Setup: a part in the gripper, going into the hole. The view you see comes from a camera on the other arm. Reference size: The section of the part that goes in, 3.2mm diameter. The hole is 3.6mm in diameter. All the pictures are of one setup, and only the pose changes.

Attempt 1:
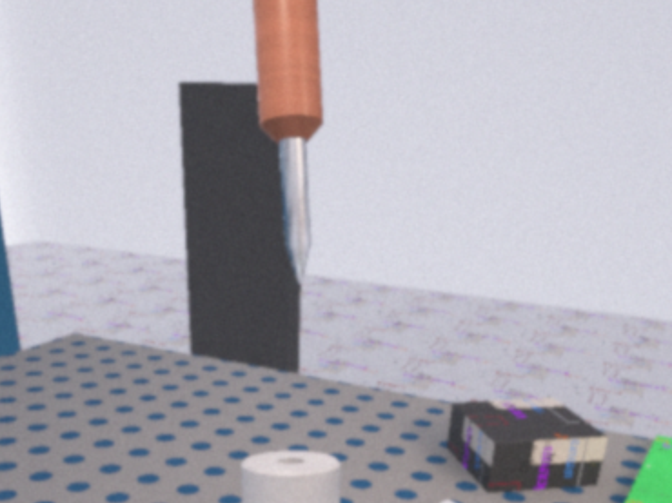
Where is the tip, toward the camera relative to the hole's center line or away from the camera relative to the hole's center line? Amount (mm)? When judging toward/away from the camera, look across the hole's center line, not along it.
Away, 0.1 mm

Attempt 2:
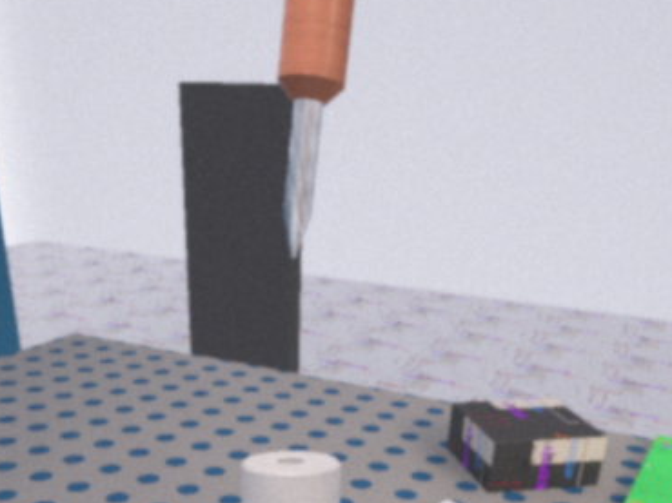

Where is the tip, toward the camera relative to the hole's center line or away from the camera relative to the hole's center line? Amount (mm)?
Toward, 4.4 mm

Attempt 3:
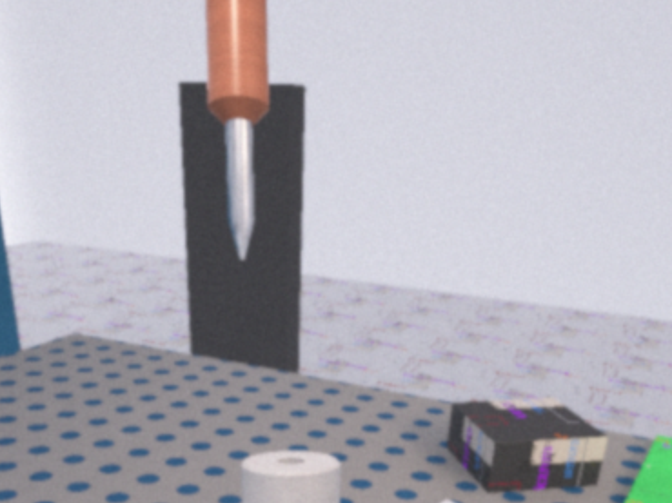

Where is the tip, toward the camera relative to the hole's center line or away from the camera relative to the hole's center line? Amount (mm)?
Away, 4.7 mm

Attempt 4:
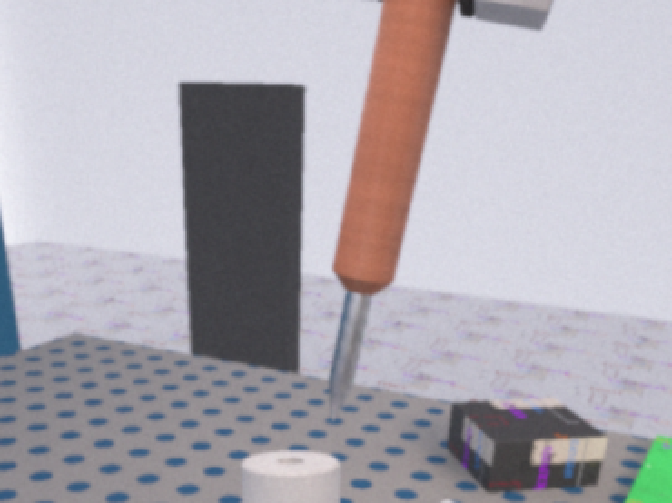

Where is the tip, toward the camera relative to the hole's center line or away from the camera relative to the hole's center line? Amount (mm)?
Away, 0.2 mm

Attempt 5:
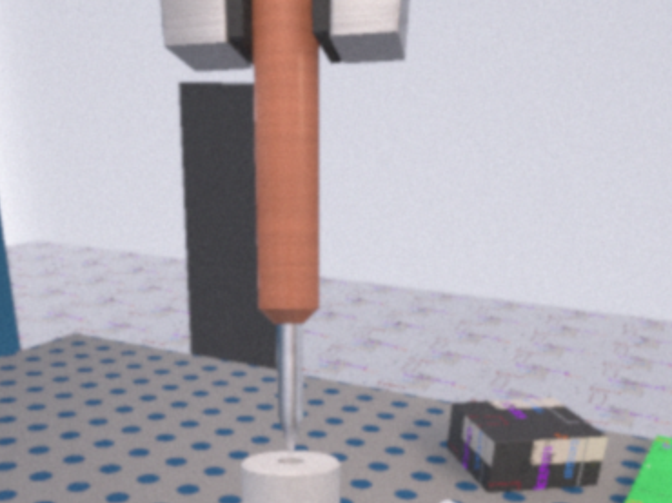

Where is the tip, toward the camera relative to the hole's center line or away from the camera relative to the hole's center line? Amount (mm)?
0.0 mm

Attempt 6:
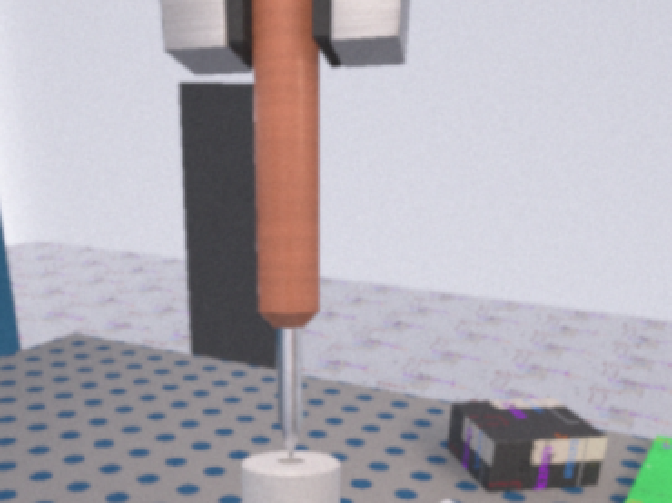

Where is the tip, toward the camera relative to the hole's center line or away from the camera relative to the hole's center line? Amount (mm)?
0.0 mm
